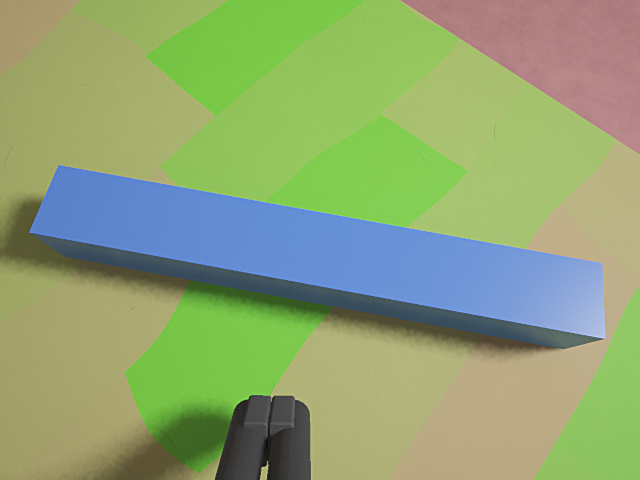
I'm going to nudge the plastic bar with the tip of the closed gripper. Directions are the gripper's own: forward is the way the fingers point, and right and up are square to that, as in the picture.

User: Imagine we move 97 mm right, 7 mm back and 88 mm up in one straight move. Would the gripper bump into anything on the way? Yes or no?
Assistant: No

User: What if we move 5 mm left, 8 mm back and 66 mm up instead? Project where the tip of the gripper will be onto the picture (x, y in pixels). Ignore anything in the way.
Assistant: (255, 233)

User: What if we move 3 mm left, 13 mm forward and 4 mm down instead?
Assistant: (265, 404)

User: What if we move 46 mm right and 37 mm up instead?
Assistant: (409, 317)
